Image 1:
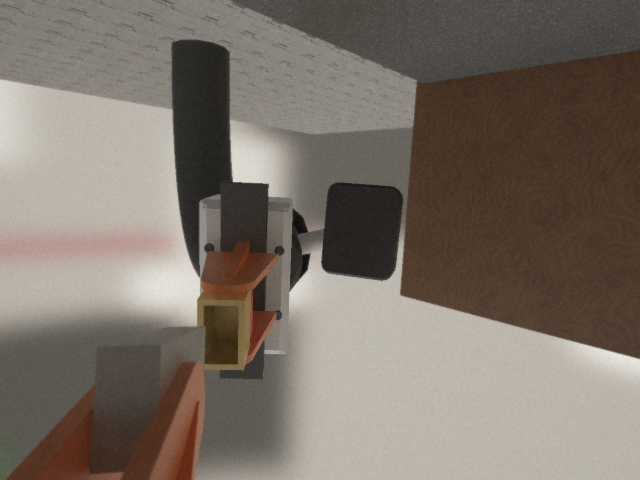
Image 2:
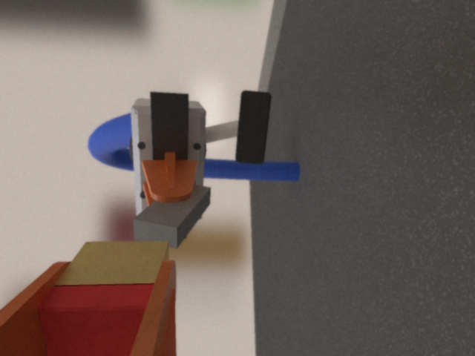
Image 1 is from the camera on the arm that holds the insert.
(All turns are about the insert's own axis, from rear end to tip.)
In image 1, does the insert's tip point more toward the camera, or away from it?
away
